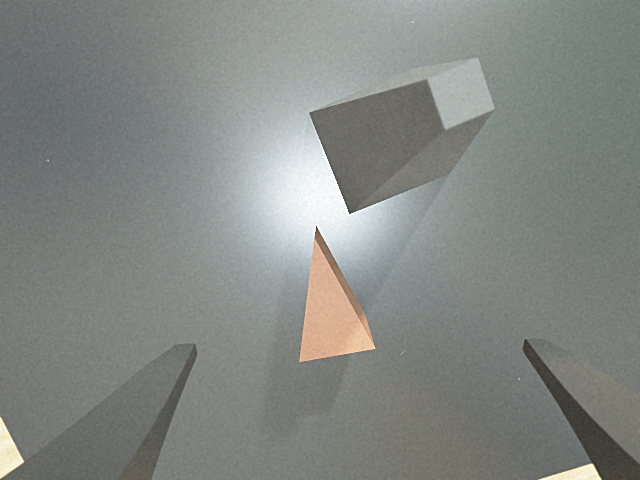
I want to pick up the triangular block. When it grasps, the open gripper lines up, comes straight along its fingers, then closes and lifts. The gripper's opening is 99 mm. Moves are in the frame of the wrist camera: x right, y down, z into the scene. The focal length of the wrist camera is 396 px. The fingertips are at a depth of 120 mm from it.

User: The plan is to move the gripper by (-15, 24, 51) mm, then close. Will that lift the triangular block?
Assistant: No.

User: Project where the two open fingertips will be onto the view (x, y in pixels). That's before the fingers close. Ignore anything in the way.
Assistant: (199, 372) and (428, 369)

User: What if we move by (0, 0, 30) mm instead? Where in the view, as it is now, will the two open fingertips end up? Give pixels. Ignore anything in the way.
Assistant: (221, 326) and (482, 323)

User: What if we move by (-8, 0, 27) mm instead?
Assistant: (198, 328) and (464, 324)
